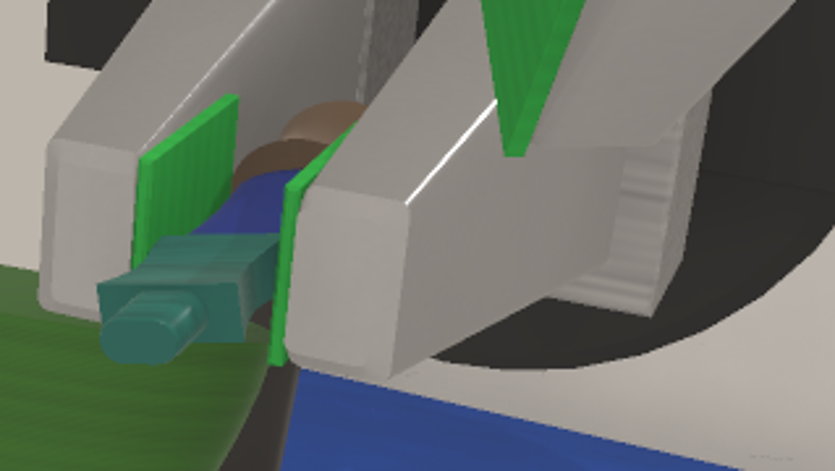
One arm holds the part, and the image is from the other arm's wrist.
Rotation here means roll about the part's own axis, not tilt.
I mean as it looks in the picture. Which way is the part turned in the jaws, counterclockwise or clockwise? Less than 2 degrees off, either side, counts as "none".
Counterclockwise
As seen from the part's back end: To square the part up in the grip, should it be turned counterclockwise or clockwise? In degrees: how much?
Counterclockwise, 12.2 degrees
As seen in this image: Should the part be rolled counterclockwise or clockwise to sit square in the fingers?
Clockwise
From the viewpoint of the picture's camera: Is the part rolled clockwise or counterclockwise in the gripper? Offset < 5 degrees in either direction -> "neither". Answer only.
Counterclockwise
